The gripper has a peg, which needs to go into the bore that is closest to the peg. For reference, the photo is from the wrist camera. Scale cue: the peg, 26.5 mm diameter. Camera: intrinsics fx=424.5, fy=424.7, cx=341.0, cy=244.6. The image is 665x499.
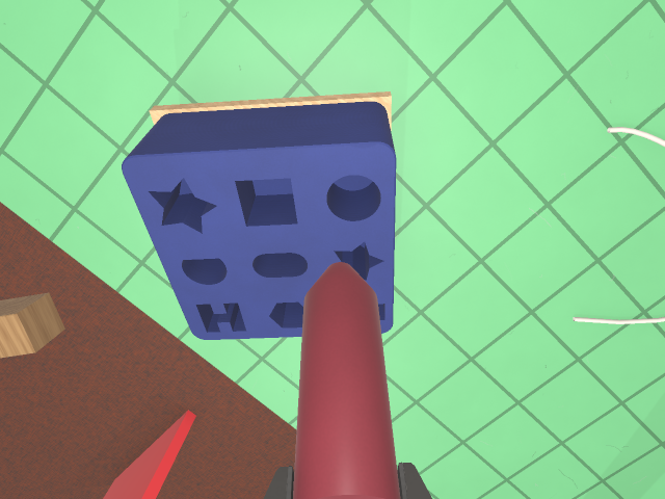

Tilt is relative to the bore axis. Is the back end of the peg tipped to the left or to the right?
right
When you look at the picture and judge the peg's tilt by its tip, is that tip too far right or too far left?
The tip is too far left.
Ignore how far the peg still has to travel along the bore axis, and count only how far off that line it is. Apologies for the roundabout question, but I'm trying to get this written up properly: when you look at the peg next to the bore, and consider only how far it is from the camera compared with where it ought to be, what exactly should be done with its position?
Move it farther from the camera
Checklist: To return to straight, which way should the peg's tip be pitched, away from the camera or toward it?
The tip should be pitched 3° away from the camera.
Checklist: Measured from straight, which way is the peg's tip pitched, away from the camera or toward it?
The tip is pitched 3° toward the camera.
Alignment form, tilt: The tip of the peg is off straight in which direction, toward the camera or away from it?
The tip is off straight by 3° toward the camera.
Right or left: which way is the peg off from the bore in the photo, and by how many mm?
Left, 6.3 mm
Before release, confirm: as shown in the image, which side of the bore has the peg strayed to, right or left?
Left
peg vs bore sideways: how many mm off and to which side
6.3 mm, left
